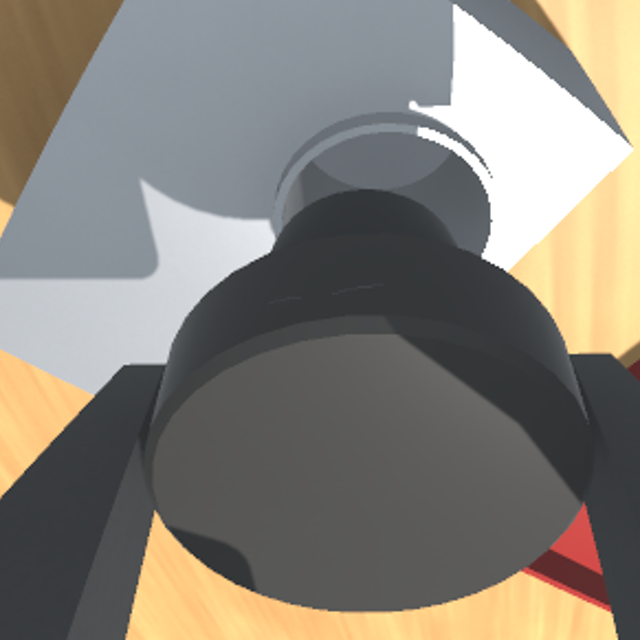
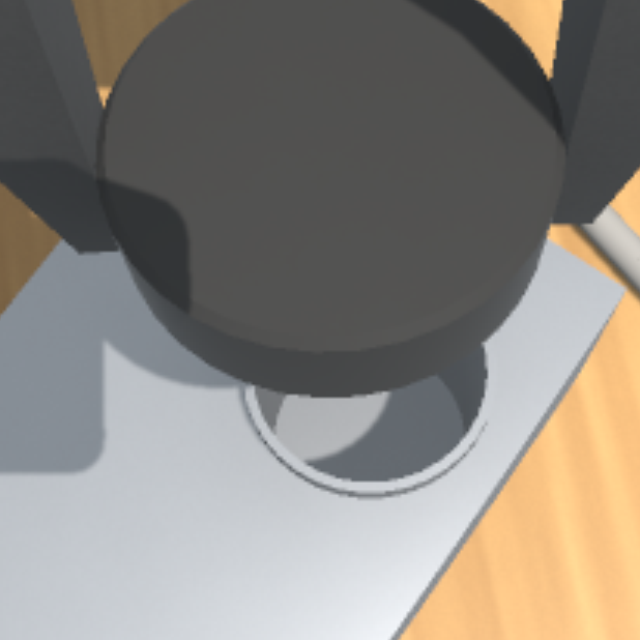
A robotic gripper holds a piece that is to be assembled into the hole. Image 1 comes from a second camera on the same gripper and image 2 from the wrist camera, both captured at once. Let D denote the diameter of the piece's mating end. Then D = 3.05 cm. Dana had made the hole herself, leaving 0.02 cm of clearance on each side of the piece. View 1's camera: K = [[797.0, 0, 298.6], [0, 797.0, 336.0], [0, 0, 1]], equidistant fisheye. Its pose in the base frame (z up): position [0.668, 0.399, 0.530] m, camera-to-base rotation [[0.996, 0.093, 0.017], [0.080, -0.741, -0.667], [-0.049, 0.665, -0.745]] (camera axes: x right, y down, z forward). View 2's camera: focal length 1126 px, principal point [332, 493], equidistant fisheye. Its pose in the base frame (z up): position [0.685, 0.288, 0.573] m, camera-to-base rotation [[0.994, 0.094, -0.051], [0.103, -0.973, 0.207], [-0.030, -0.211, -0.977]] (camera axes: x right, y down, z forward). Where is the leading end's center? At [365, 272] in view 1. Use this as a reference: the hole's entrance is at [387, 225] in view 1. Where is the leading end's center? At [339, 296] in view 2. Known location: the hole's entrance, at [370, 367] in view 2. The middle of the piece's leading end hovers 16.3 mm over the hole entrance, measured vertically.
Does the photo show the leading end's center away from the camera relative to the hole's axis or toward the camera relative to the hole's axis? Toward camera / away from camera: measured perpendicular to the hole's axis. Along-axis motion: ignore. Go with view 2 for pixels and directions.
away

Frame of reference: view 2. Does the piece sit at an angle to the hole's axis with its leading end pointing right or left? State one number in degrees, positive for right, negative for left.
0

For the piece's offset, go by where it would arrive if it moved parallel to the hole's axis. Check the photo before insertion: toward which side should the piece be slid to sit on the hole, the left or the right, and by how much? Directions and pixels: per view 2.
The right, 3.6 mm

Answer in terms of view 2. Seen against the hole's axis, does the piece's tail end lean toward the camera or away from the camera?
away

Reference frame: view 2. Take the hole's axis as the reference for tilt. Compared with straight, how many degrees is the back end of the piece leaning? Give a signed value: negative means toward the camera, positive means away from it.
+2°
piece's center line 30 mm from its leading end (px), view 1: [369, 447]
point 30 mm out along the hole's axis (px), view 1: [396, 368]
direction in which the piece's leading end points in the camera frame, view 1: [0.05, -0.64, 0.77]
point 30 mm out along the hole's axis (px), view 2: [370, 278]
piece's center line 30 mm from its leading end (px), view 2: [331, 166]
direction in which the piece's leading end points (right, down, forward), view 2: [0.03, 0.25, 0.97]
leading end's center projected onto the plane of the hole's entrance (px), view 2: [342, 342]
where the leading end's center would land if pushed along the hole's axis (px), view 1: [363, 204]

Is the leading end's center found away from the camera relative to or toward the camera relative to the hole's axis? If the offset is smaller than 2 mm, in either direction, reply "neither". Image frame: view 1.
toward

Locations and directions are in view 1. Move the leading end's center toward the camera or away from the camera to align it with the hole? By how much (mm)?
away, 3.9 mm
